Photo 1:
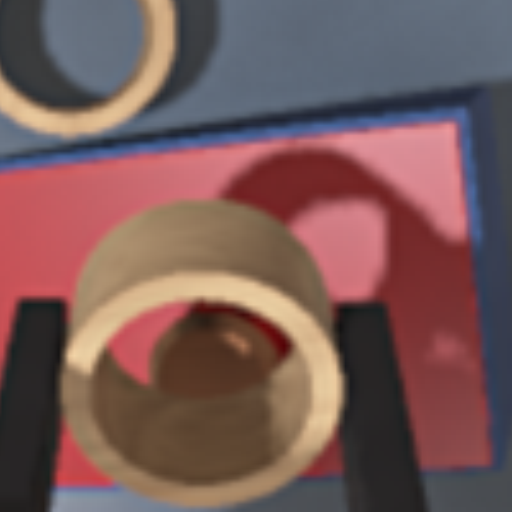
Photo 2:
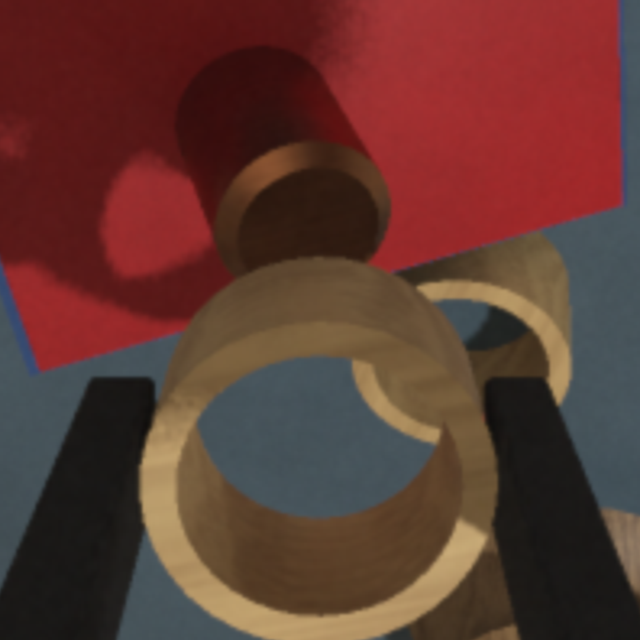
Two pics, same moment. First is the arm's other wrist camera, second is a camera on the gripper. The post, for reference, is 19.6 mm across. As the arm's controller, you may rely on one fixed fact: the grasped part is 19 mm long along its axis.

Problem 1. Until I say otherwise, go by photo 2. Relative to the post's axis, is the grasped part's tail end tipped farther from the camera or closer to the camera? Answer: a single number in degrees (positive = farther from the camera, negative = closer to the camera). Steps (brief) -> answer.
Leading end at (320,405)
10 mm back along its center line: (320,447)
If it were straight, that would be at (346,468)
The difference has a component of 25.4 px closer to the camera
At about 7.4 px/mm, that's 25.4 / 7.4 = 3.4 mm
Its tail end leans asin(3.4 / 10) = 20° that way, so its leading end points farther from the camera
So: -20
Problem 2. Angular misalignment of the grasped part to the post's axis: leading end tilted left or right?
right
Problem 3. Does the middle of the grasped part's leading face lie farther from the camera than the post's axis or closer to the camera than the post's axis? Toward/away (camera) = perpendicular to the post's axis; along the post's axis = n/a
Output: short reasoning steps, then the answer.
Photo 2: leading end at (320,405), post at (309,232)
Photo 1: leading end at (201,313), post at (210,383)
Let g be the gap along the axis, d the offset away from photo 2's camera, and s the offset to the right in photo 2
s ≈ -6.4 mm
In photo 2 it looks 16.7 mm out along the axis: 0.58 g + 0.82 d + 0.03 s = 16.7
In photo 1 it looks -5.8 mm out along the axis: 0.38 g - 0.47 d + 0.8 s = -5.8
Solving: g = 12.6 mm, d = 11.7 mm
So: farther
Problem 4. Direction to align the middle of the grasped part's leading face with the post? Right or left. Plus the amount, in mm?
right, 6.4 mm
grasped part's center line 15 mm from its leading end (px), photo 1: (201,377)
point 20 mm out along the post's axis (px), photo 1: (169,428)
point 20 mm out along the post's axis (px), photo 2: (362,341)
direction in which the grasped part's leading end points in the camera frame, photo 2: [-0.05, -0.31, 0.95]
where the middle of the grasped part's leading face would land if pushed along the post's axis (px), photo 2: (291,335)
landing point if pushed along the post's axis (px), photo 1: (226,291)
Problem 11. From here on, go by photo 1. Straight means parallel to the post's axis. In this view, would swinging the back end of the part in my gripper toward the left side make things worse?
No
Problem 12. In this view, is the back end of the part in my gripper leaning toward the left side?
No
